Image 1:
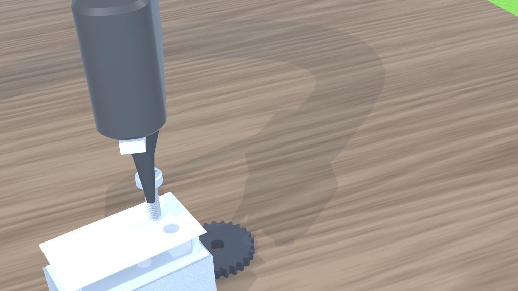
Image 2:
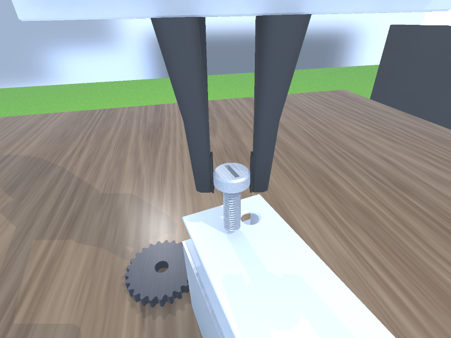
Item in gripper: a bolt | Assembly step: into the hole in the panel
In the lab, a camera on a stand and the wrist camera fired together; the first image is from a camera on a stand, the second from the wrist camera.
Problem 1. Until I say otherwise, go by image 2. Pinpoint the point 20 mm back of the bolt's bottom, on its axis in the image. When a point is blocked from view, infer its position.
(231, 191)
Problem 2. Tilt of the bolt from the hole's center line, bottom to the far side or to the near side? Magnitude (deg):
0°
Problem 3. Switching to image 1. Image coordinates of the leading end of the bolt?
(155, 215)
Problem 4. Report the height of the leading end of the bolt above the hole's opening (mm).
2.5 mm
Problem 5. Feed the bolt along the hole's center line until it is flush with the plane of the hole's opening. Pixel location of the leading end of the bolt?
(155, 219)
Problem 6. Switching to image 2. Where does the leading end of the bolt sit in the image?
(232, 225)
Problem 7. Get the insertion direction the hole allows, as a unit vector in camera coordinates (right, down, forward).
[0.02, 0.86, 0.51]
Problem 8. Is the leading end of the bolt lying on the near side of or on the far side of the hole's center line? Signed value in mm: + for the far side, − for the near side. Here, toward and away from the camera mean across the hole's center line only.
-9.2
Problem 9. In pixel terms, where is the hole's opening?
(249, 217)
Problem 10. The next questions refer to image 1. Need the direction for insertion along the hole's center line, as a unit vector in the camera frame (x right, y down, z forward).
[0.04, 0.83, 0.55]
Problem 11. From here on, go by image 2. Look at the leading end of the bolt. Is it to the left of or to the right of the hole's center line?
Left
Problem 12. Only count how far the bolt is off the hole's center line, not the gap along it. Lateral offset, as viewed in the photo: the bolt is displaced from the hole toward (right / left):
Left
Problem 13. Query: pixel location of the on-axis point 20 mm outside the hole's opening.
(251, 184)
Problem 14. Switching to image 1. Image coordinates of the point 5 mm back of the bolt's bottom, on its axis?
(153, 209)
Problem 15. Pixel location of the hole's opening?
(171, 227)
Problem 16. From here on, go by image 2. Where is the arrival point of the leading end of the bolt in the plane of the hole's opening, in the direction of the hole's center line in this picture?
(232, 229)
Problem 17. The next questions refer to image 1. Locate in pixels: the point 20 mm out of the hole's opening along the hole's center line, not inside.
(167, 199)
